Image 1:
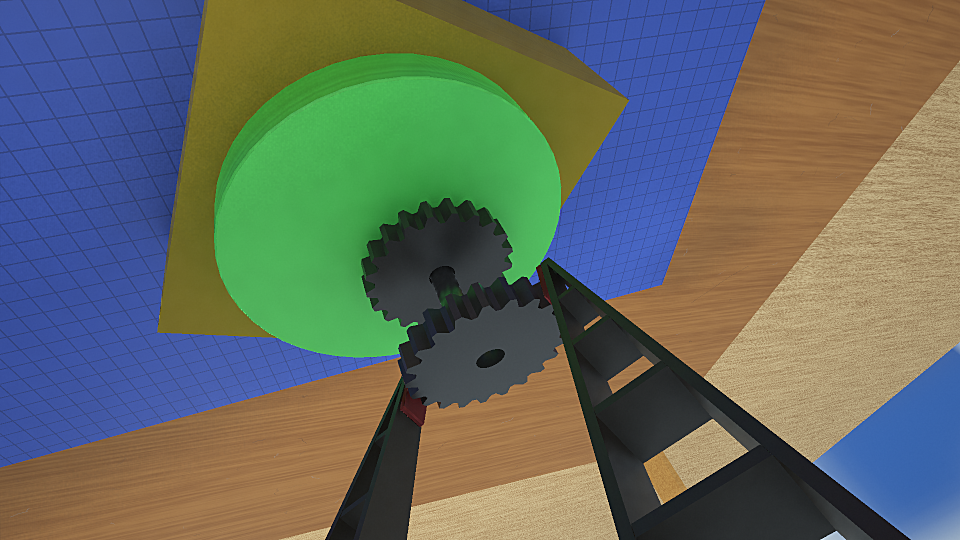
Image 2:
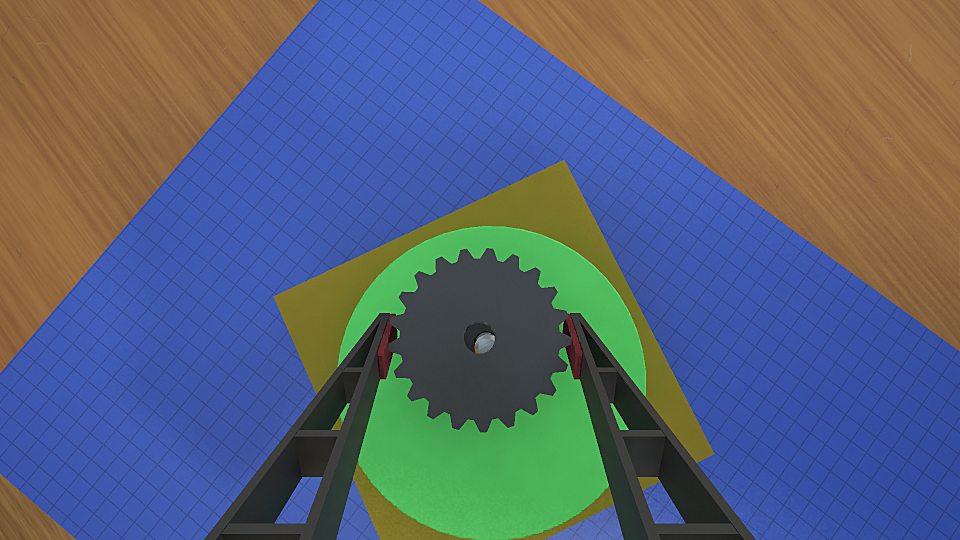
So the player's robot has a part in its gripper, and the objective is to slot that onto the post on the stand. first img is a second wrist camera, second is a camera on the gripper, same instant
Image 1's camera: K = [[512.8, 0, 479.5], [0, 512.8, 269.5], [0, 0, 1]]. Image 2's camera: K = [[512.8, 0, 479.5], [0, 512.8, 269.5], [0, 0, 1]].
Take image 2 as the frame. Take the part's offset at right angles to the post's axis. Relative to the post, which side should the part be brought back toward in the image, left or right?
Right

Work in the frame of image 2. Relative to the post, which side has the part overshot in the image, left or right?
Left

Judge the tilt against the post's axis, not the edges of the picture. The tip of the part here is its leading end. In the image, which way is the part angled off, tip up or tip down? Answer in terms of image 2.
Tip down

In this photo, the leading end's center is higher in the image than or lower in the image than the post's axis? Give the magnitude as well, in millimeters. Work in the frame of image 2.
higher, 2.8 mm

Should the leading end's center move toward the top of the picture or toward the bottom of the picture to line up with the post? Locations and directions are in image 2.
down

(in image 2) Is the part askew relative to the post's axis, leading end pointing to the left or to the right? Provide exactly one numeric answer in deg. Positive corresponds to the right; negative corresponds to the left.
-1
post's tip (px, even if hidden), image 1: [465, 330]
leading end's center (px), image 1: [480, 336]
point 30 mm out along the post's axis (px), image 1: [503, 418]
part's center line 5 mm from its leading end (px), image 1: [486, 350]
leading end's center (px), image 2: [479, 338]
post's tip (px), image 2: [487, 347]
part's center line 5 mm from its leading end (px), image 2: [479, 337]
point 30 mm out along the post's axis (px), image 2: [489, 354]
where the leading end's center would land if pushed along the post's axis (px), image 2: [479, 338]
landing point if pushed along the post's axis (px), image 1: [477, 329]

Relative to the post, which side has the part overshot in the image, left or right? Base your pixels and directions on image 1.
Right

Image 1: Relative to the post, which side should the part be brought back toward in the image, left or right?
Left
